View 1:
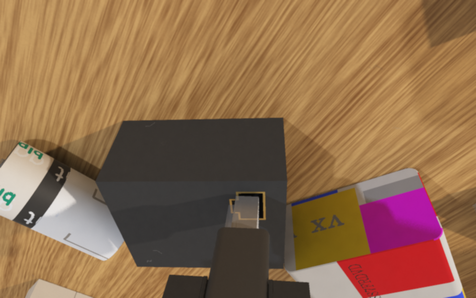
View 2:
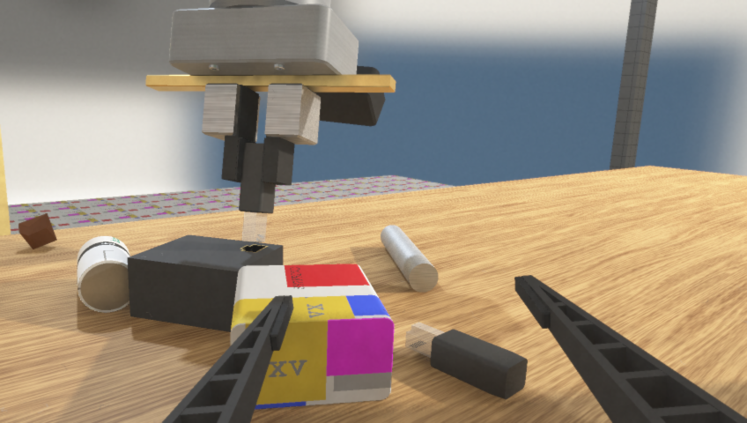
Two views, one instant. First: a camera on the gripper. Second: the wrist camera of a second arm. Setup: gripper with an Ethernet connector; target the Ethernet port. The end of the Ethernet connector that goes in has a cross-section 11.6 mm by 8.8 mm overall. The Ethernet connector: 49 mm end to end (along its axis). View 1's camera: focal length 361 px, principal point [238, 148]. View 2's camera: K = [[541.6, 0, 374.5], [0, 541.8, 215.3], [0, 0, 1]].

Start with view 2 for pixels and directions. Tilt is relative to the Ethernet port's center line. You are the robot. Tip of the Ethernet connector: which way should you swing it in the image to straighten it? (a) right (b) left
a
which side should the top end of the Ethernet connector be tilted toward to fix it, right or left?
left
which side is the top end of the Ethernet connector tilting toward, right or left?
right
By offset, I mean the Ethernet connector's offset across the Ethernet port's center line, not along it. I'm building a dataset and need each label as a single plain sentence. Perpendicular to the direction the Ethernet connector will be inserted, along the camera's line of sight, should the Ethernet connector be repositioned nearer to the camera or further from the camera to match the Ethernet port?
It should be repositioned nearer to the camera.
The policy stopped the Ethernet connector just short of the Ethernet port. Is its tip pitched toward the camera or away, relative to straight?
Its tip is pitched toward the camera.
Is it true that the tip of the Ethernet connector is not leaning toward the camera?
No
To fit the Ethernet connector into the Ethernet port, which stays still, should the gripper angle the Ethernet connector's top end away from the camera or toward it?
Angle the top end 12 degrees toward the camera.
